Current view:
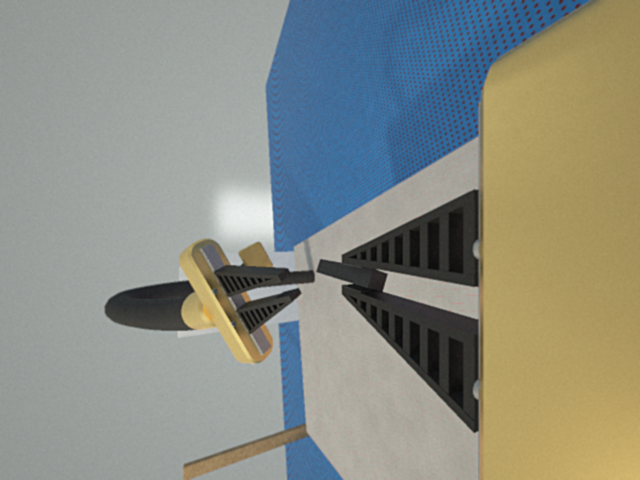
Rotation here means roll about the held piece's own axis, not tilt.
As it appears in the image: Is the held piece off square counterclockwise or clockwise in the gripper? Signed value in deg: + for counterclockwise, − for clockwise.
-20
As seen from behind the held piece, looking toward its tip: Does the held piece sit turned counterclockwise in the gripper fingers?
no
